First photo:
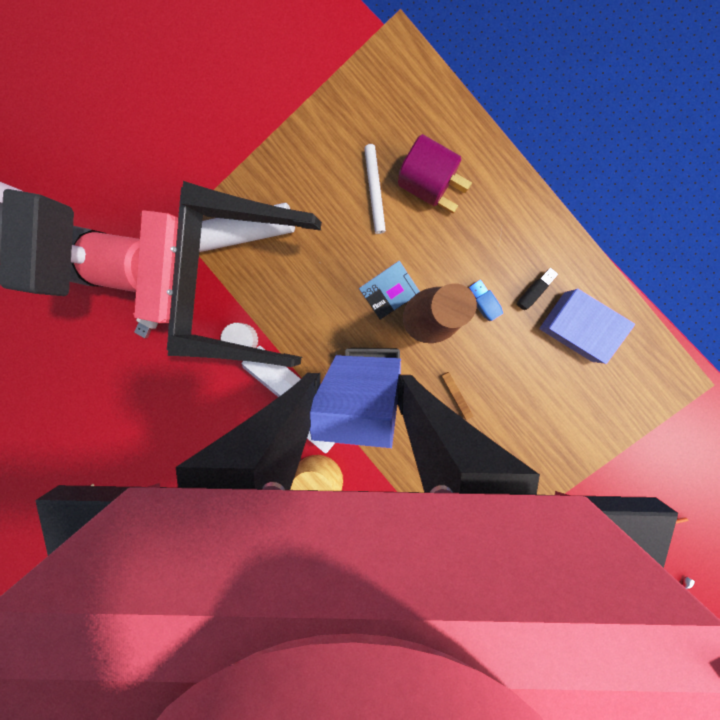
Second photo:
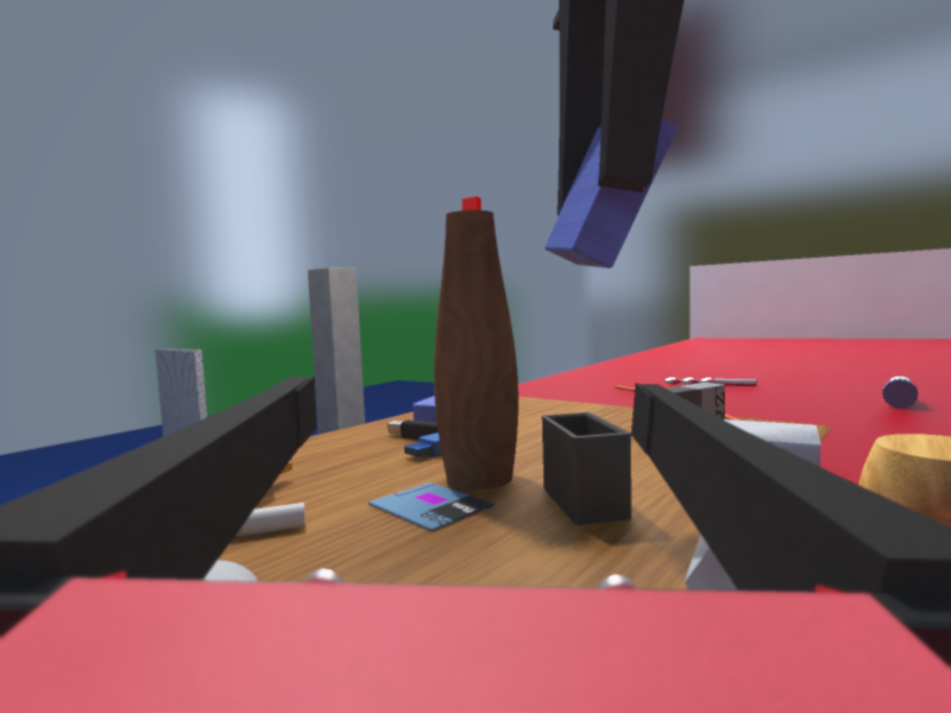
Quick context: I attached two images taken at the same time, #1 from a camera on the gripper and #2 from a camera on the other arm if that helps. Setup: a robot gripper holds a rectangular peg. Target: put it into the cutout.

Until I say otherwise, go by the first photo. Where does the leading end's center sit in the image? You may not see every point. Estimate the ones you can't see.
[368, 368]

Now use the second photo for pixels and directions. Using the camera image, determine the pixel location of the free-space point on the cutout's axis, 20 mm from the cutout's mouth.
[581, 377]

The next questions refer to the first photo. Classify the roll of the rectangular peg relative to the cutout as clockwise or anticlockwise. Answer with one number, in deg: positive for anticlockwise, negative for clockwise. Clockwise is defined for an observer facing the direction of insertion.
0

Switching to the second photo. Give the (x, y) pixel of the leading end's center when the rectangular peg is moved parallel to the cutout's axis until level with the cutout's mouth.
[578, 423]

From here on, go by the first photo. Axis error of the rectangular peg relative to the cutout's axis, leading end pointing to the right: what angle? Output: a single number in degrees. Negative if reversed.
7

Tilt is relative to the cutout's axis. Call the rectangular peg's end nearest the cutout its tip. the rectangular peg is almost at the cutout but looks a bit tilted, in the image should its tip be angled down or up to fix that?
its tip should be angled down.

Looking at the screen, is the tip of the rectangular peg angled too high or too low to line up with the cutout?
Too high

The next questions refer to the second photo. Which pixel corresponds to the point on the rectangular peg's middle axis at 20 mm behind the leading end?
[595, 213]

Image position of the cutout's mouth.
[582, 423]

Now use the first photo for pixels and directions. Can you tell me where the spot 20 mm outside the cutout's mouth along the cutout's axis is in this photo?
[371, 365]

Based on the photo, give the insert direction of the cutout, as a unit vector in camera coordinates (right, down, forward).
[0.07, -0.07, 0.99]

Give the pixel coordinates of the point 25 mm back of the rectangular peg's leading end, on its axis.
[361, 391]

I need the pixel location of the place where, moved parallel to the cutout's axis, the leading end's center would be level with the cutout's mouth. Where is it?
[372, 360]

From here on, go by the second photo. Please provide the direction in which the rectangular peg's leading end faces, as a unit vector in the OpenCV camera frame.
[-0.40, 0.91, 0.12]

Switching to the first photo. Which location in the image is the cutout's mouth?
[372, 363]

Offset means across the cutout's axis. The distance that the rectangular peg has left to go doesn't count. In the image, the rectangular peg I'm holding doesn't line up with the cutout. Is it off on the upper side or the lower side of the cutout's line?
upper

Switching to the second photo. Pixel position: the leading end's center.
[575, 258]

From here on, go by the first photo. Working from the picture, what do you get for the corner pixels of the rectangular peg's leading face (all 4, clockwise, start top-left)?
[337, 356], [399, 358], [399, 381], [339, 378]

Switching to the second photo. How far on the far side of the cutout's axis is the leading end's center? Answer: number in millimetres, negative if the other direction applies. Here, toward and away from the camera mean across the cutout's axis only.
-1

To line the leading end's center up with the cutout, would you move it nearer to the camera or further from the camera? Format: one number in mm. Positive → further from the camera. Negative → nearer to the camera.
1
